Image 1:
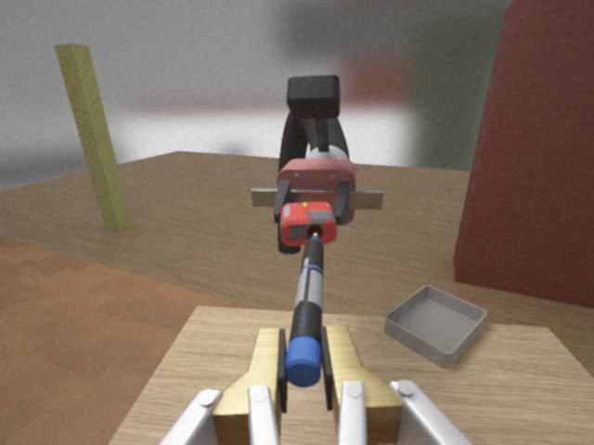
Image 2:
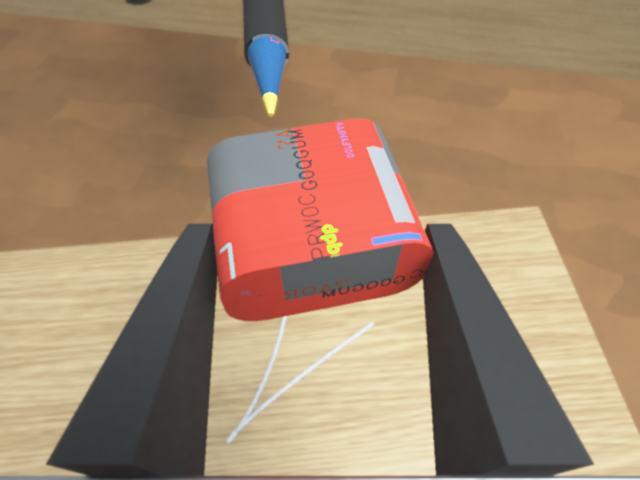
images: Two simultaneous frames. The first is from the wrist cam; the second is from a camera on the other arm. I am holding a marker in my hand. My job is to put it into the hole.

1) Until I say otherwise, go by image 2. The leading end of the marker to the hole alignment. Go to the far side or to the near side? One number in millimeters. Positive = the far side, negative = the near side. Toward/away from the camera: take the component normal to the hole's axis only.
4

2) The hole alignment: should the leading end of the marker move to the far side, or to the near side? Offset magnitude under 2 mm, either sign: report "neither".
far side

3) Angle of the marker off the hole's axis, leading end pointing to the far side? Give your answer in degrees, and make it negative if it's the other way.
4

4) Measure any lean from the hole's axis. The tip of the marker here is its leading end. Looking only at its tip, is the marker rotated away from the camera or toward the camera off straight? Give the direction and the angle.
Away from the camera, 4°
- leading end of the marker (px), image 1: x=315, y=234
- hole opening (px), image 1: x=314, y=232
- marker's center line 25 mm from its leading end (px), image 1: x=314, y=248
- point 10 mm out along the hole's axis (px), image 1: x=315, y=238
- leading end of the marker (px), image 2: x=270, y=114
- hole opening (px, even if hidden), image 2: x=277, y=156
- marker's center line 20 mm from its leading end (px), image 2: x=267, y=62
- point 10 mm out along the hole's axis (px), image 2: x=271, y=129
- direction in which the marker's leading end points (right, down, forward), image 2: [0.10, 0.86, -0.50]
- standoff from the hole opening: 11 mm
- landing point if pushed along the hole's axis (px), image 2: x=277, y=143
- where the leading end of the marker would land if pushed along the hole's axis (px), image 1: x=314, y=227

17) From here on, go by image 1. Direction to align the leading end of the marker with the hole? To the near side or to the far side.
far side

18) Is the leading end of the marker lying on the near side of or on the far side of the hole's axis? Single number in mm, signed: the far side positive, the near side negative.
-4
